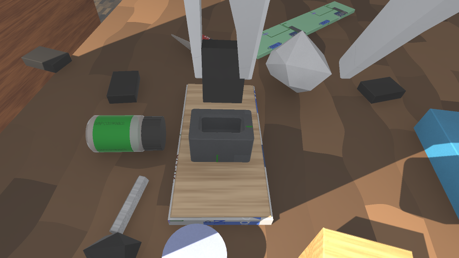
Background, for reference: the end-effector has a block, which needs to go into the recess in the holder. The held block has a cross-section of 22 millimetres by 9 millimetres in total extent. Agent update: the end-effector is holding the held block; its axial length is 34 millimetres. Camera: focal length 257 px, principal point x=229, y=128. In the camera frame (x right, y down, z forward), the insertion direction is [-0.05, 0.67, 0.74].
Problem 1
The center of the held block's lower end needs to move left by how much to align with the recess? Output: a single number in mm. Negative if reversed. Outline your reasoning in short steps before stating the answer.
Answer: Bottom at x=222, y=98, recess at x=221, y=123
Gap along the axis ≈ 19.4 mm
Pushed straight in, it lands at x=221, y=121
Its miss has a component of 0.2 px left
Scale that way ≈ 1.59 px/mm
Offset = 0.2 / 1.59 = 0.1 mm
So: -0.1
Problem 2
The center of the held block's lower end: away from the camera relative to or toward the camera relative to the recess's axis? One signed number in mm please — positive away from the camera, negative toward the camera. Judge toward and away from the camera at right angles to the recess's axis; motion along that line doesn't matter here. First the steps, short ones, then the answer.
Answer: Bottom at x=222, y=98, recess at x=221, y=123
Gap along the axis ≈ 19.4 mm
Pushed straight in, it lands at x=221, y=121
Its miss has a component of 1.9 px away from the camera
Scale that way ≈ 1.15 px/mm
Offset = 1.9 / 1.15 = 1.7 mm
So: +1.7
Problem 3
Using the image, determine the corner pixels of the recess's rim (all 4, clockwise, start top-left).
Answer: x=201, y=115, x=241, y=116, x=242, y=131, x=200, y=130
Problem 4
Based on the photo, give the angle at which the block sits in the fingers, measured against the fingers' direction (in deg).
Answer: 0°
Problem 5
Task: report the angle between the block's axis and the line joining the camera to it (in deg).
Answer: 49°
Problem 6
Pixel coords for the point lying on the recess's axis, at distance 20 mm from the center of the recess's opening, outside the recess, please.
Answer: x=222, y=99
